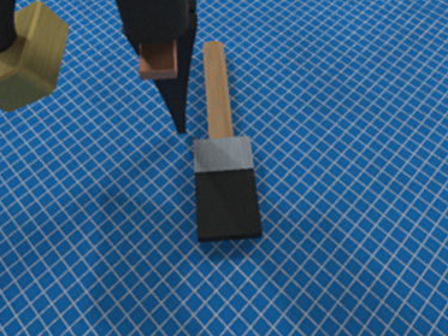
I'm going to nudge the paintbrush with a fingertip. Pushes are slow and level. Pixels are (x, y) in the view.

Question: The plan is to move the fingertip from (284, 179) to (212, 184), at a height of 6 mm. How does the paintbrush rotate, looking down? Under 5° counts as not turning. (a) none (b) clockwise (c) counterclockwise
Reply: b

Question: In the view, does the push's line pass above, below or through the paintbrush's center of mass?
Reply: Below it

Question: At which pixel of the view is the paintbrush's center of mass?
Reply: (221, 143)

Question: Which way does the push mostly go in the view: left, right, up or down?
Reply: left
